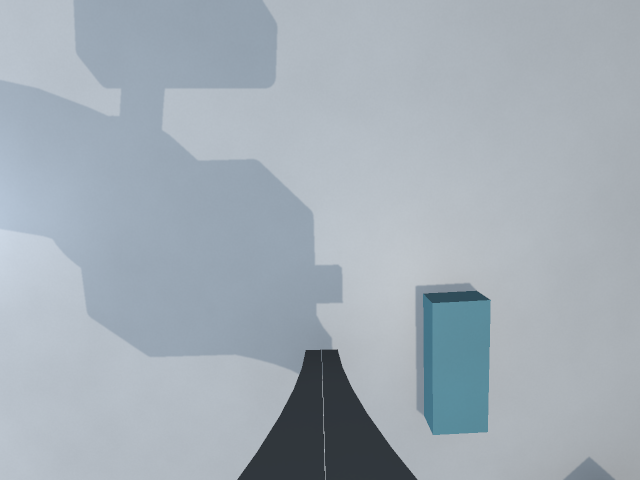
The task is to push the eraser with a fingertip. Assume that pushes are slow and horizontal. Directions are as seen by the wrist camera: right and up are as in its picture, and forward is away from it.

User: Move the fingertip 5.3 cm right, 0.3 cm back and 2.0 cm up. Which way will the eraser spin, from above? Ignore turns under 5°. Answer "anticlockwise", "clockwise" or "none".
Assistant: clockwise
